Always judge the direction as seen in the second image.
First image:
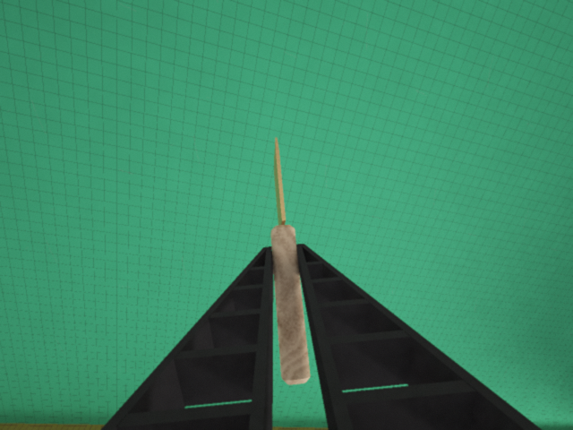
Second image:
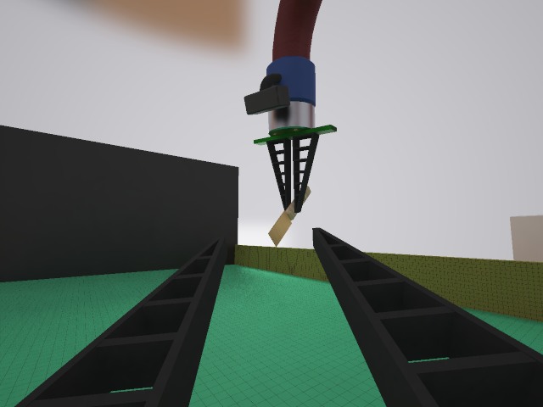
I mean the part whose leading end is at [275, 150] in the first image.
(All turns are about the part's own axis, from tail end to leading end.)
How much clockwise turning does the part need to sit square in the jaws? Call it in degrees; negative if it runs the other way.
5
